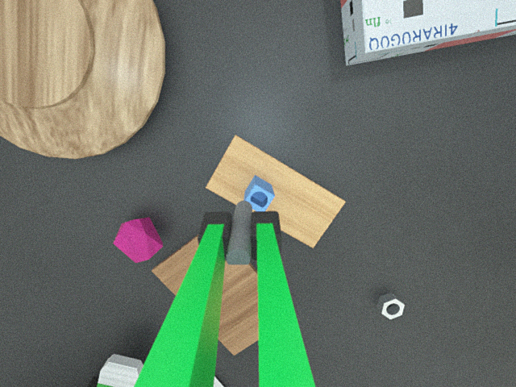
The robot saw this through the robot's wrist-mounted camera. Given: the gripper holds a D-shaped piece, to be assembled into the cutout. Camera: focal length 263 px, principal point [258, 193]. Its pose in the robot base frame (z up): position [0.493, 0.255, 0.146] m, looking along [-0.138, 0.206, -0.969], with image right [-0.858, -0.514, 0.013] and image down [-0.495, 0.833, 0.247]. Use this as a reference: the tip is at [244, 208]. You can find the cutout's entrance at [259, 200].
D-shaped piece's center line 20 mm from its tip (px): [241, 230]
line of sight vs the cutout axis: 16 degrees
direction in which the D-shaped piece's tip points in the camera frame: [0.00, -0.37, 0.93]
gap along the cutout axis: 5 mm
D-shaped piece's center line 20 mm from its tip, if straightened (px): [241, 224]
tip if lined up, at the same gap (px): [259, 203]
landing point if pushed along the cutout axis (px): [244, 204]
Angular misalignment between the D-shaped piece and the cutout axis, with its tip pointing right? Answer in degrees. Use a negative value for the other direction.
0
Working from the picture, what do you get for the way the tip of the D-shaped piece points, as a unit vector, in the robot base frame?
[0.05, -0.11, -0.99]
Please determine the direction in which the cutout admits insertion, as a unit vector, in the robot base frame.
[0.00, 0.00, -1.00]
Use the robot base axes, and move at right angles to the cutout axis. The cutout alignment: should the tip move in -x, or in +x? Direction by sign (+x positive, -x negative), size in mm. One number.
-5
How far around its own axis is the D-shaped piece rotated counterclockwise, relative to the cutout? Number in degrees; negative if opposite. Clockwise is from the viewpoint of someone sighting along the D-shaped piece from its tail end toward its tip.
32
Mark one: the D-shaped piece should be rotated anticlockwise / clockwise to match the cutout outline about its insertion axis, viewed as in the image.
clockwise
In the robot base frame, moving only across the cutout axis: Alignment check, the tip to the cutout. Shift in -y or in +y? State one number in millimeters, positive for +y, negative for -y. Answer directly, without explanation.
-5
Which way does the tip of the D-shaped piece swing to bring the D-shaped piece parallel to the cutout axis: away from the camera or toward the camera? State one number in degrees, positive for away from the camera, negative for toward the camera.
7
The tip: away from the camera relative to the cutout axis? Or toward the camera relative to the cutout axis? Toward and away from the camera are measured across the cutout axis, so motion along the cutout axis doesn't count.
away
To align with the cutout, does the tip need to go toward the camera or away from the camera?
toward
